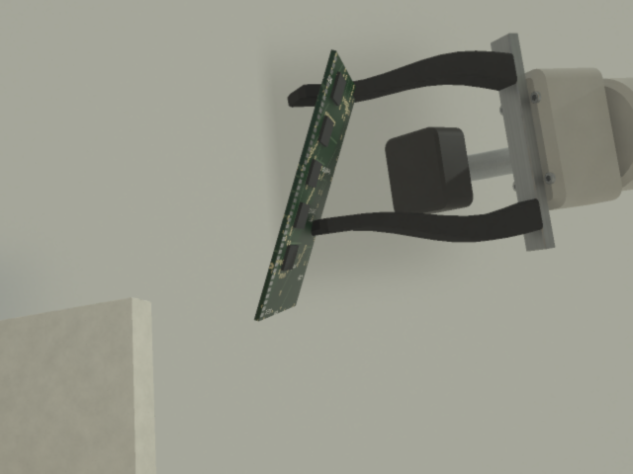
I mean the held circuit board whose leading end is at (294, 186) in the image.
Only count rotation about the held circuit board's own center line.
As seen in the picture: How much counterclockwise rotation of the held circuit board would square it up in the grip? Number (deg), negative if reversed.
26
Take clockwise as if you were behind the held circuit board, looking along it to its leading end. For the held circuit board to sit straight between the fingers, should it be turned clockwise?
yes
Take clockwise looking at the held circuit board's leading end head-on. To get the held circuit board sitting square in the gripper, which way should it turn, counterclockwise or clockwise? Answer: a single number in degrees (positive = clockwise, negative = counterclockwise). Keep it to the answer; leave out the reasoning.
-26
